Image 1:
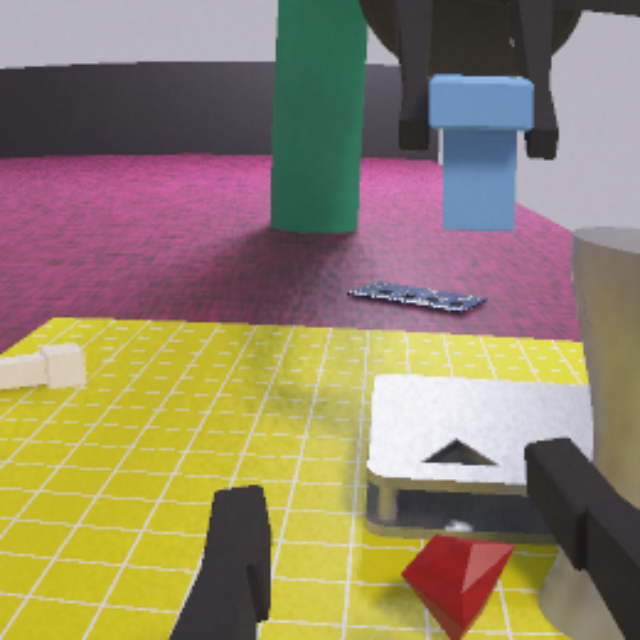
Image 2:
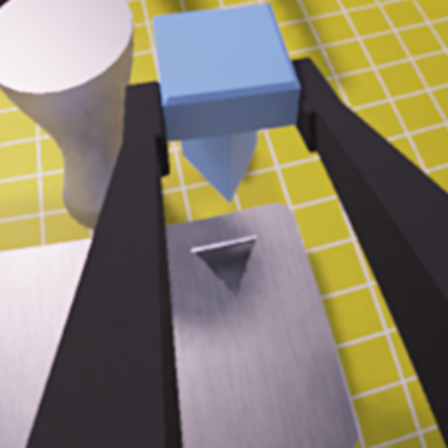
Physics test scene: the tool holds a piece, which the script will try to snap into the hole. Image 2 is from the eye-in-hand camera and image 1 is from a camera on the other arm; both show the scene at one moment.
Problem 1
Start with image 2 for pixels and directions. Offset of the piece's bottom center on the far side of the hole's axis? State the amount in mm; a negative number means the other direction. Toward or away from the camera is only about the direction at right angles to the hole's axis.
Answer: -3
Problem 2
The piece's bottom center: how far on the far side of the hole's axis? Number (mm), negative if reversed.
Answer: -3
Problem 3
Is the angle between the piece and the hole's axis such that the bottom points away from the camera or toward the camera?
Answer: toward
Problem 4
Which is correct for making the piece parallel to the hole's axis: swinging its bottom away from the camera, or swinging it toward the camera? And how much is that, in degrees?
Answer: away, 4°
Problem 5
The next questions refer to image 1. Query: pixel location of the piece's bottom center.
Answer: (477, 227)
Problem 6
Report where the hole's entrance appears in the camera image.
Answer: (459, 455)
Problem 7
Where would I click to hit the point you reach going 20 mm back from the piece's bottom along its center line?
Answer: (479, 146)
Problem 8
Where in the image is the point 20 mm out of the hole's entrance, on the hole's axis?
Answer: (466, 382)
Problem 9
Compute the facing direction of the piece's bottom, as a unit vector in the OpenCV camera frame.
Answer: [0.03, 0.92, 0.40]
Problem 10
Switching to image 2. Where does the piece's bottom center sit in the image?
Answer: (223, 168)
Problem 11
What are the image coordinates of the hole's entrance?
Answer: (228, 260)
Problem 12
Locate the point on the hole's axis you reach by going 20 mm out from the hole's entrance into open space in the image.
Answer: (226, 232)
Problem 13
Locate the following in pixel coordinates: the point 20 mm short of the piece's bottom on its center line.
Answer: (222, 108)
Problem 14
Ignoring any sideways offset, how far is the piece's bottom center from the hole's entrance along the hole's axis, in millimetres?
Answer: 59 mm
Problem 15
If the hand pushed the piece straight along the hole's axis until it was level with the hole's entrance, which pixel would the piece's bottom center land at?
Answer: (229, 268)
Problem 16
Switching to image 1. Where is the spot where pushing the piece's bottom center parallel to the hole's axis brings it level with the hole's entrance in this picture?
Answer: (459, 451)
